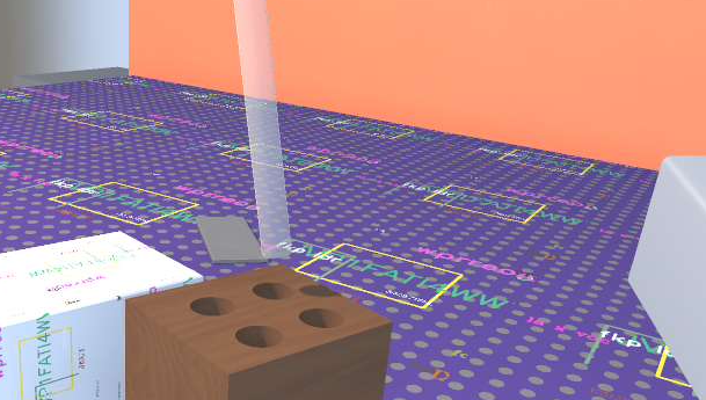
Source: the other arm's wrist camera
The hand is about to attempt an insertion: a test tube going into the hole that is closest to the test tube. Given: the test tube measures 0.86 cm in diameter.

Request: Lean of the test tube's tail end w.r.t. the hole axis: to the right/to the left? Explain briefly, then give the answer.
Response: Lower end at (277,254)
50 mm back along its center line: (258,78)
If it were straight, that would be at (289,80)
The difference has a component of 32.1 px to the left
At about 3.7 px/mm, that's 32.1 / 3.7 = 8.7 mm
Its tail end leans asin(8.7 / 50) = 10° that way, so its lower end points to the right
Final answer: Left

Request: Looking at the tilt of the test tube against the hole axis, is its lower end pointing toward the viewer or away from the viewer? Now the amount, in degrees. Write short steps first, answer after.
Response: If it were straight, the test tube would be seen about 69° from end-on
It's seen about 76° from end-on
Its tail end leans 76 - 69 = 7° away from the viewer, so its lower end points toward the viewer
Final answer: Toward, 7°
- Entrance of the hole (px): (273,290)
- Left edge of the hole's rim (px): (252,289)
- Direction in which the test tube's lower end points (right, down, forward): [0.09, 0.97, 0.24]
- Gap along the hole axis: 11.3 mm
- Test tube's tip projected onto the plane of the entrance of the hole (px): (274,290)
